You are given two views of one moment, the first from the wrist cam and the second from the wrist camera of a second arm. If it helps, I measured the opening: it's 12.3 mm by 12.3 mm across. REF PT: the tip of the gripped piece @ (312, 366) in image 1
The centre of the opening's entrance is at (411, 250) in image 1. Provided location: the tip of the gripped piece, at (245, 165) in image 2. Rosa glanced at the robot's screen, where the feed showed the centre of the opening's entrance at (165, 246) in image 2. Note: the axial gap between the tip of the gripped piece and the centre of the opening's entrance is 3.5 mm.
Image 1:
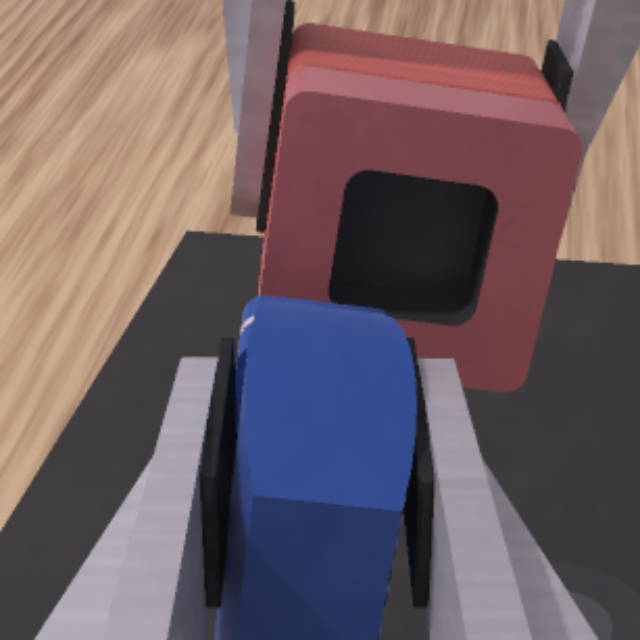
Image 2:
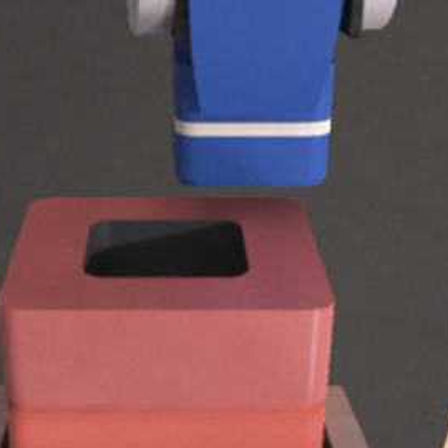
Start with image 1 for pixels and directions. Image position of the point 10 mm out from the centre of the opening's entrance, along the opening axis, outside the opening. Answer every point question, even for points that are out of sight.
(420, 301)
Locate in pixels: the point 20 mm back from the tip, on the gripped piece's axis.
(310, 500)
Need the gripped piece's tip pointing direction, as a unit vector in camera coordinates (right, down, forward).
[-0.01, -0.46, 0.89]
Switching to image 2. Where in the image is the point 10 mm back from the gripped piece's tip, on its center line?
(250, 41)
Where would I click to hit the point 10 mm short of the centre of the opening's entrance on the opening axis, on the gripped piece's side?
(165, 117)
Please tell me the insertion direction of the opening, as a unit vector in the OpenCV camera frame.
[0.00, 0.87, 0.49]
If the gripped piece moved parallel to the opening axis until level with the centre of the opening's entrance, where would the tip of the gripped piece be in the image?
(244, 204)
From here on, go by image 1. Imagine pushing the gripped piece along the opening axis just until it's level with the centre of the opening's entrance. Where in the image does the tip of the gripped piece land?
(312, 347)
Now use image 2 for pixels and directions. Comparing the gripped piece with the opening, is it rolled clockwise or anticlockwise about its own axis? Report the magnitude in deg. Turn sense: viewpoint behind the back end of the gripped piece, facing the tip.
1° anticlockwise
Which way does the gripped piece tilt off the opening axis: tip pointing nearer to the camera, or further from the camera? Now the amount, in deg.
0°
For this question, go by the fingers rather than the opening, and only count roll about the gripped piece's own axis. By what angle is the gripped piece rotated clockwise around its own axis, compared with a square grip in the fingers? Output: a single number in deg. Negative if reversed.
+7
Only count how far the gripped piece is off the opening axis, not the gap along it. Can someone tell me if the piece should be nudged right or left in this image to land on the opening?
It should be nudged left.
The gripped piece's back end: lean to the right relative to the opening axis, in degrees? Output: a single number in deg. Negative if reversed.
0
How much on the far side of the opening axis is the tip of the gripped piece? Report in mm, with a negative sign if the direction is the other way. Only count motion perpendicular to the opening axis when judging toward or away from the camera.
+10.0
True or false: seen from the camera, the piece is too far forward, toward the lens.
False
